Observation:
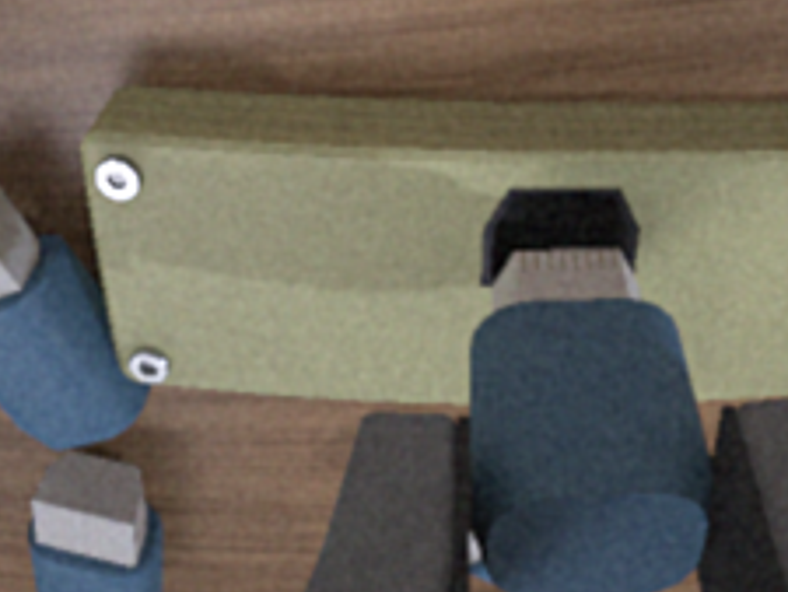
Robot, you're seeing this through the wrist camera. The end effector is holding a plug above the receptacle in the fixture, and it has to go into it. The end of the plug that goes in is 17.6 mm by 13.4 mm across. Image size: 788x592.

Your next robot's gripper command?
Shift the plug 2.0 mm toward the camera. Then slide it straight in.

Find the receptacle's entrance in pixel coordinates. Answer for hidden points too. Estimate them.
(561,239)

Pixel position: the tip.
(565,293)

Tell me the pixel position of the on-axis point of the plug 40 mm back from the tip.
(596,550)

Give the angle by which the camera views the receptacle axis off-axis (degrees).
36°

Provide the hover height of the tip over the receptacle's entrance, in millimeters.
8.7 mm

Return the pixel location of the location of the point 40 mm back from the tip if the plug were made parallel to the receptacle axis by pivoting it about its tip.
(596,550)

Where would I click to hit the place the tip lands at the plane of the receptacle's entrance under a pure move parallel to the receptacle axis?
(559,252)

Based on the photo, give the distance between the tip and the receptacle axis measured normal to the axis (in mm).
2.0 mm
